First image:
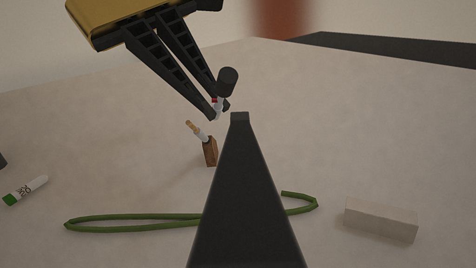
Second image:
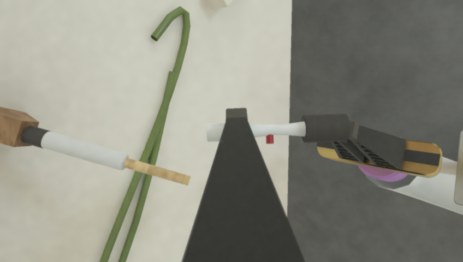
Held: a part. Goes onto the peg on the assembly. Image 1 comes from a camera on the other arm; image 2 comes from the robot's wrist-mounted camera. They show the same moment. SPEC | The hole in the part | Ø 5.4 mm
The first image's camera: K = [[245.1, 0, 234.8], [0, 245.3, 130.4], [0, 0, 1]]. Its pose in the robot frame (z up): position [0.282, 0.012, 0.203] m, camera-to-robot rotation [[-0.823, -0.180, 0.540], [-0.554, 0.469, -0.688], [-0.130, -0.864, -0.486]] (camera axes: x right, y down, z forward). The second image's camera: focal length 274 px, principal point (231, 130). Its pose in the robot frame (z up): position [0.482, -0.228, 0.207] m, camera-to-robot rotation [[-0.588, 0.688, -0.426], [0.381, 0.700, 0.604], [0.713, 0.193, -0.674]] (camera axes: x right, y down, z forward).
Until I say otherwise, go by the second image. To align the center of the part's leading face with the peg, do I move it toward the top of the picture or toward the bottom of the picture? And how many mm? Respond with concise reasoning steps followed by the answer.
Leading end at (207, 132), peg at (189, 180)
Gap along the axis ≈ 1.7 mm
Pushed straight on, it lands at (204, 131)
Its miss has a component of 51.3 px toward the top of the picture
Scale that way ≈ 1.93 px/mm
Offset = 51.3 / 1.93 = 26.6 mm
Answer: Down, 26.6 mm
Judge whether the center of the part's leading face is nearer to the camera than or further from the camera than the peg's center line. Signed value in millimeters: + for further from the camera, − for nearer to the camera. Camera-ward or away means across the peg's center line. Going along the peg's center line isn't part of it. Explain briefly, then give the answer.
The second image: leading end at (207, 132), peg at (189, 180)
The first image: leading end at (214, 116), peg at (187, 122)
Let g be the gap along the axis, d the offset away from the second image's camera, and s the offset downward in the second image
s ≈ -26.6 mm
In the second image it looks 1.4 mm out along the axis: 1.0 g + 0.03 d = 1.4
In the first image it looks -22.1 mm across the axis (down is positive): 0.73 d + 0.68 s = -22.1
Solving: g = 1.6 mm, d = -5.5 mm
Answer: -5.5
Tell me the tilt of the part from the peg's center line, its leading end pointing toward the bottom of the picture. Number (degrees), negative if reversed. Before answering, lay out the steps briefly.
Leading end at (207, 132)
50 mm back along its center line: (303, 128)
If it were straight, that would be at (297, 160)
The difference has a component of 29.9 px toward the top of the picture
At about 1.89 px/mm, that's 29.9 / 1.89 = 15.8 mm
Its rear end leans asin(15.8 / 50) = 18° that way, so its leading end points toward the bottom of the picture
Answer: 18
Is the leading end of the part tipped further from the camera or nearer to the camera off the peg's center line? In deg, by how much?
Further, 7°
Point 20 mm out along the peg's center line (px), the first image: (181, 116)
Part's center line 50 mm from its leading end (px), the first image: (223, 89)
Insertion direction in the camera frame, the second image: [-0.95, -0.29, -0.06]
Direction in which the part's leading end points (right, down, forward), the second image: [-1.00, 0.04, 0.02]
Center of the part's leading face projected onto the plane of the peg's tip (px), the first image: (214, 116)
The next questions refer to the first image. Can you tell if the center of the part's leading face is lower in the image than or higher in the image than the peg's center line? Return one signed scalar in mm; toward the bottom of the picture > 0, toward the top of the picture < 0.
-5.1
